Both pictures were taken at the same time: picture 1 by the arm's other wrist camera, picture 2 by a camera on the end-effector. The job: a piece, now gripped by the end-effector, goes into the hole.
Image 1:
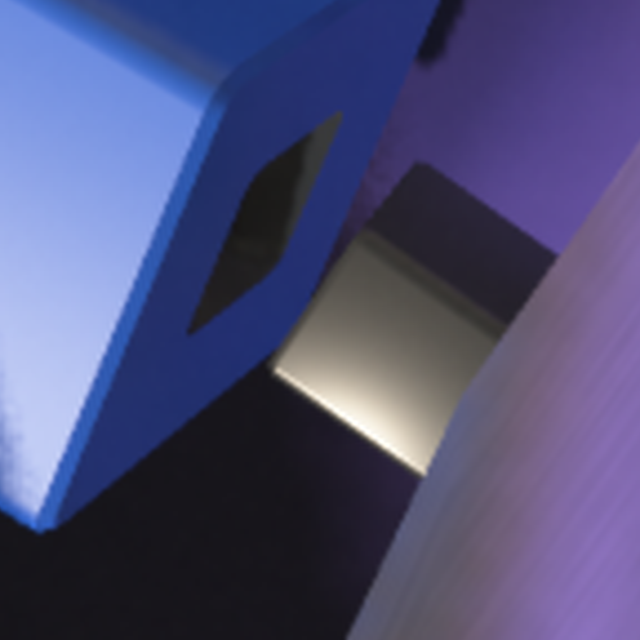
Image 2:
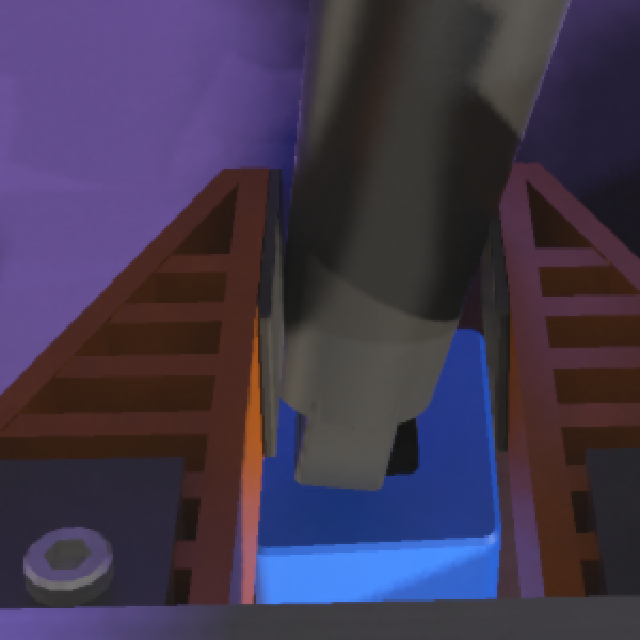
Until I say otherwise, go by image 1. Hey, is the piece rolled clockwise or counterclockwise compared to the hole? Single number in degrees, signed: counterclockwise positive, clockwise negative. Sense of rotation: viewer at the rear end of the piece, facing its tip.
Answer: -2
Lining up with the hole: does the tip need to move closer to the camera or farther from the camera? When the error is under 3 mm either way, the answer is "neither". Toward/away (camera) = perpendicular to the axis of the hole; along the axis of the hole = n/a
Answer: Farther
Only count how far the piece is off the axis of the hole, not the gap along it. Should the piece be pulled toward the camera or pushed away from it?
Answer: pushed
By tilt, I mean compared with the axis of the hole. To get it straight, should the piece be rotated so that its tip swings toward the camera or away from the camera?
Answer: Away from the camera
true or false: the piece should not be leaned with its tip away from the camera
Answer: false
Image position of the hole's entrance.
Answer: (265, 222)
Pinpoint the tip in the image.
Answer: (342, 261)
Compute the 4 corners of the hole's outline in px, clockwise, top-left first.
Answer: (252, 173), (349, 103), (278, 268), (180, 344)
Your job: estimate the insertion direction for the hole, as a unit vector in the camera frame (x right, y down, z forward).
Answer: [-0.86, -0.48, 0.16]
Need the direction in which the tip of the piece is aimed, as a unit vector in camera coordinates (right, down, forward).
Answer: [-0.82, -0.58, -0.01]
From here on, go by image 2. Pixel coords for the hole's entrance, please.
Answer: (371, 433)
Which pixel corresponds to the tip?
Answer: (338, 452)
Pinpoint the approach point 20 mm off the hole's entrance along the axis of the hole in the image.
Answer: (367, 268)
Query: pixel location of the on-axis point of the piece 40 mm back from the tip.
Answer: (437, 5)
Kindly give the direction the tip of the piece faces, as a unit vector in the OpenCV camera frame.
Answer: [-0.16, 0.80, 0.58]
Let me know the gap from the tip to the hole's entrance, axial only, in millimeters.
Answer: 3.7 mm
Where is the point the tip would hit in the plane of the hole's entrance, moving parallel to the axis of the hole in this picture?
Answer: (339, 480)
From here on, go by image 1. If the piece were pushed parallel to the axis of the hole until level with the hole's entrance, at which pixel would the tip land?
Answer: (239, 200)
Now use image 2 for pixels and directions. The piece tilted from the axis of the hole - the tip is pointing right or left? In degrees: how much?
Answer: Left, 10°
